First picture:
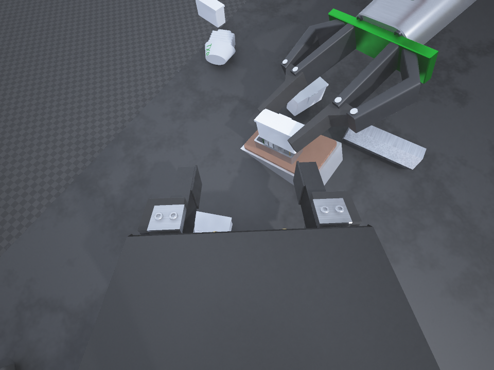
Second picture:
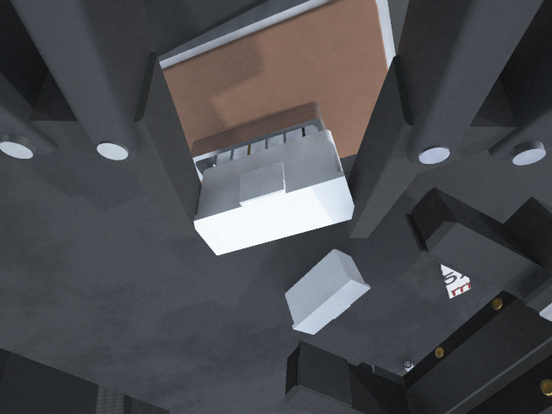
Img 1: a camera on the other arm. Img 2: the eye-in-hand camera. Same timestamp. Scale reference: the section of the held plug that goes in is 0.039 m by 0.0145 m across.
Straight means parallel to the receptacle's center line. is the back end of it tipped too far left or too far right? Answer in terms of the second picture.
right
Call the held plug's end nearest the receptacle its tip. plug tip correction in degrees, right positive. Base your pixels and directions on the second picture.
2
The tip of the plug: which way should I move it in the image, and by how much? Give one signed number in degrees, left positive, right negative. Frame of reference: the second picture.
-2°
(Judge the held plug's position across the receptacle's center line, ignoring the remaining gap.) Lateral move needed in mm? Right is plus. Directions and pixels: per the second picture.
-3 mm
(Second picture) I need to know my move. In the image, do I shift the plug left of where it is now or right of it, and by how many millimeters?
Left of it, 3 mm
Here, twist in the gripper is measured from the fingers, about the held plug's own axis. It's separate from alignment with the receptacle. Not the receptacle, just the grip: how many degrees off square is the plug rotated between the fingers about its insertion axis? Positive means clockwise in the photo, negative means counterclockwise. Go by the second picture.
-22°
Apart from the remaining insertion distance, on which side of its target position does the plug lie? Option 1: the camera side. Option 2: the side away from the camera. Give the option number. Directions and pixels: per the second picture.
1
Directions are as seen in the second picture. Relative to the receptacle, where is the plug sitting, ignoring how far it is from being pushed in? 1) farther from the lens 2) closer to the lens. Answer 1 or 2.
2
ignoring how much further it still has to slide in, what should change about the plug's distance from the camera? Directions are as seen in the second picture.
make it farther
